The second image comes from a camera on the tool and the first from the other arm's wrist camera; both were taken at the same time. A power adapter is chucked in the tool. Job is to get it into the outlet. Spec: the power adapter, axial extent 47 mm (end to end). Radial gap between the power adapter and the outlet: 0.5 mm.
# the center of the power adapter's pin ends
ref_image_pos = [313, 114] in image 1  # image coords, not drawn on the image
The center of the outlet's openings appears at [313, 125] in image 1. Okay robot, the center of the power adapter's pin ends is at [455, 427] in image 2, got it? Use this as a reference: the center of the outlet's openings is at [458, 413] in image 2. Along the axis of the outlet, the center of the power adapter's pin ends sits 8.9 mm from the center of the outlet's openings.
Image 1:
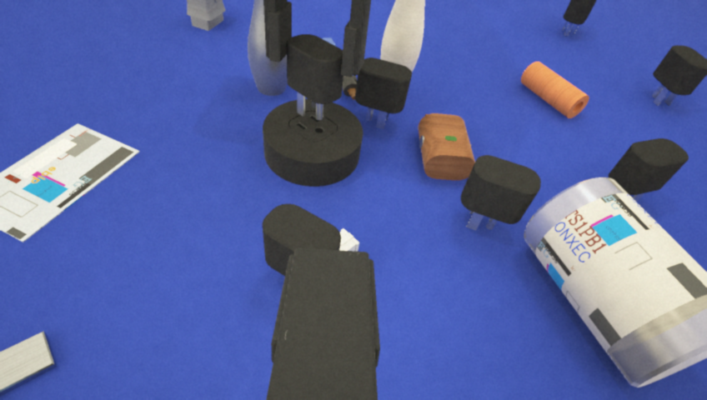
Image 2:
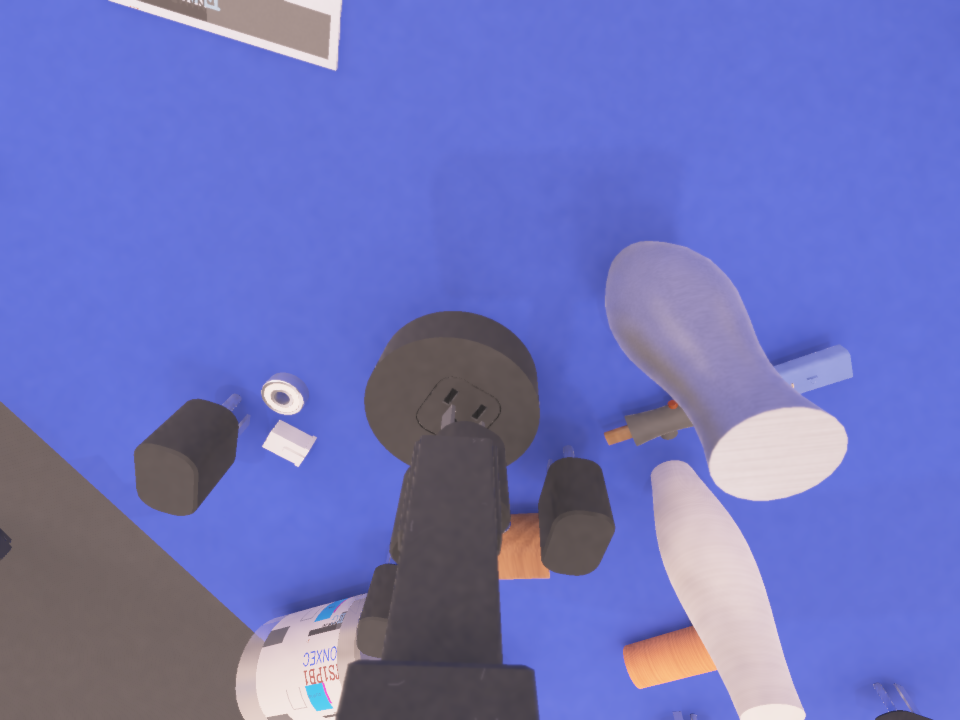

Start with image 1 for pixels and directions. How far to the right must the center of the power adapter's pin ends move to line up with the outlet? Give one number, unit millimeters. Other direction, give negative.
0.3
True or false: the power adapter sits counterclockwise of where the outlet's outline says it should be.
False.
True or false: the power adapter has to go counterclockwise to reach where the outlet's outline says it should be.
True.
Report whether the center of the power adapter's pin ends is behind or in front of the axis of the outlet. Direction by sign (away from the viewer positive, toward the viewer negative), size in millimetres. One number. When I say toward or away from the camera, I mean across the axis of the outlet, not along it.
0.3
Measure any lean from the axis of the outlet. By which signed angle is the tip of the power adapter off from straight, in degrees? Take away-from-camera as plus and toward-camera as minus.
-5°
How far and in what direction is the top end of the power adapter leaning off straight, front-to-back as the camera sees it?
5° away from the camera
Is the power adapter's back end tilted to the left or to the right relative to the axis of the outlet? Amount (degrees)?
Left, 1 deg
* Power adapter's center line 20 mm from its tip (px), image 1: [314, 87]
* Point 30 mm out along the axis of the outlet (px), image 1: [315, 88]
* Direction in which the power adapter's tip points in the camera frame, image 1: [-0.10, 0.72, 0.69]
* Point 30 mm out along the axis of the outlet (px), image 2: [447, 471]
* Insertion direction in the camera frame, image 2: [0.07, -0.52, 0.85]
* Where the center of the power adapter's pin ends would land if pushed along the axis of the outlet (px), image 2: [458, 412]
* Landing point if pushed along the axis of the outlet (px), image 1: [312, 125]
